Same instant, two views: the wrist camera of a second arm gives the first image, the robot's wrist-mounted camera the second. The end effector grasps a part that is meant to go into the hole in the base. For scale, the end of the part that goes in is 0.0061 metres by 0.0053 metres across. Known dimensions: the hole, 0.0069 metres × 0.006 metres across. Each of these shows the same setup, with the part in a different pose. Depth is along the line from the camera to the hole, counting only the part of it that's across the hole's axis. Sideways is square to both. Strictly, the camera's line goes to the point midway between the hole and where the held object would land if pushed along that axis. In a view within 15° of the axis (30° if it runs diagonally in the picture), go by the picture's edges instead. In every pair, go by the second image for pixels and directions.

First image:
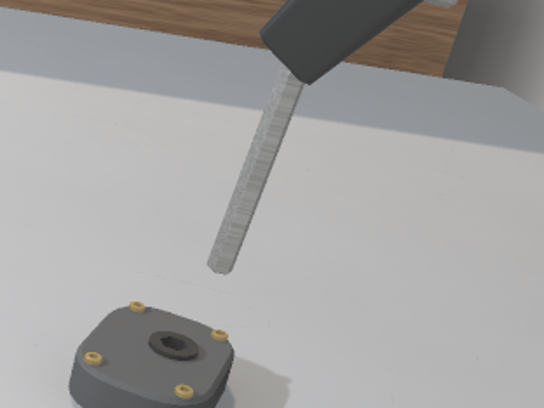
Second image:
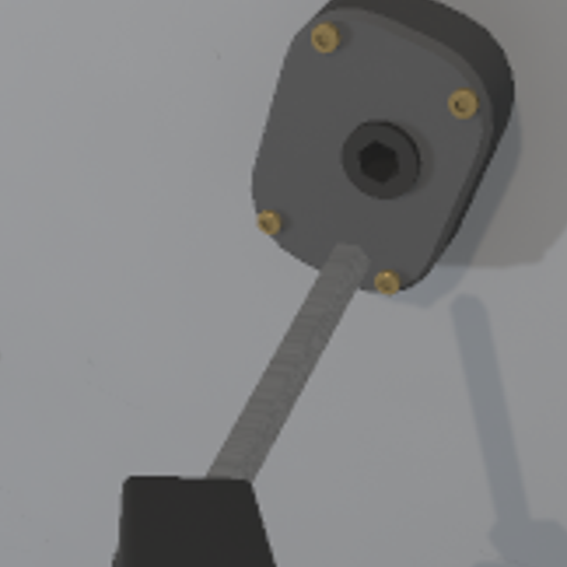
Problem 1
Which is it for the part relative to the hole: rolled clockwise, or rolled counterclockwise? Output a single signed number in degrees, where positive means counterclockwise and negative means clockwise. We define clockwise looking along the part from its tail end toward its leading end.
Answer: 23

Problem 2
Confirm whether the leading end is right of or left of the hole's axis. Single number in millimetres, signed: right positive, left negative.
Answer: 5.1
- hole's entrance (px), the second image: (378, 162)
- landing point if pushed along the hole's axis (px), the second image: (411, 178)
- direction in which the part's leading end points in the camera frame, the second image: [0.44, -0.75, 0.49]

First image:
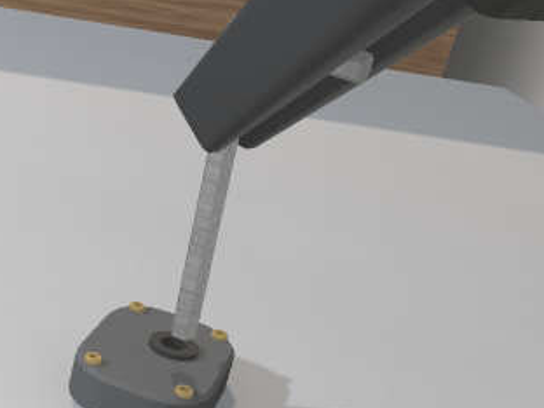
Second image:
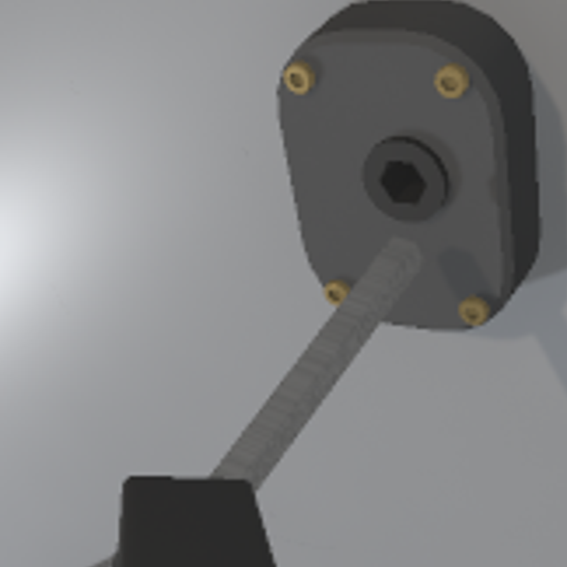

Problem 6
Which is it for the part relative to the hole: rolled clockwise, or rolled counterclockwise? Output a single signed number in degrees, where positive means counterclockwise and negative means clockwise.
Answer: -13

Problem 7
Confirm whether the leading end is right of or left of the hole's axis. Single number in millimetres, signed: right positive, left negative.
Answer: 6.2

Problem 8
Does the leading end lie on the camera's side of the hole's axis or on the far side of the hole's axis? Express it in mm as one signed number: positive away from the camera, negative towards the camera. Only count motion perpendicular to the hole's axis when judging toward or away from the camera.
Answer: 3.1
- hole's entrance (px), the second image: (402, 182)
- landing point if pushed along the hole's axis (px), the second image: (425, 228)
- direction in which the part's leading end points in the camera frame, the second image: [0.56, -0.73, 0.40]

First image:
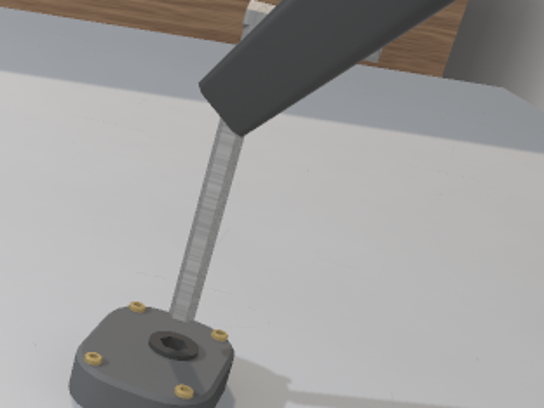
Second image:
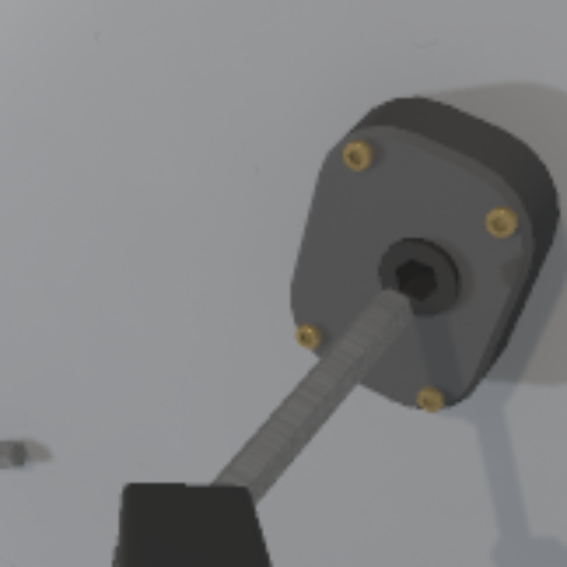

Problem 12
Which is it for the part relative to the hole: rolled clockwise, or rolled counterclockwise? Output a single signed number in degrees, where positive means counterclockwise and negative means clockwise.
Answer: 0

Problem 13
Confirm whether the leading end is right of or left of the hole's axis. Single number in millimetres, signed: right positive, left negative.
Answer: 0.0

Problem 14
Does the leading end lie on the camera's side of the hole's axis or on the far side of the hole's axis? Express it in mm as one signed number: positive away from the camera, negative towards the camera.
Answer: 0.0
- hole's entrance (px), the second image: (416, 280)
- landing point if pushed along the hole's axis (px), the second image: (416, 280)
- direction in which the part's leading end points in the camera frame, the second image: [0.56, -0.64, 0.52]
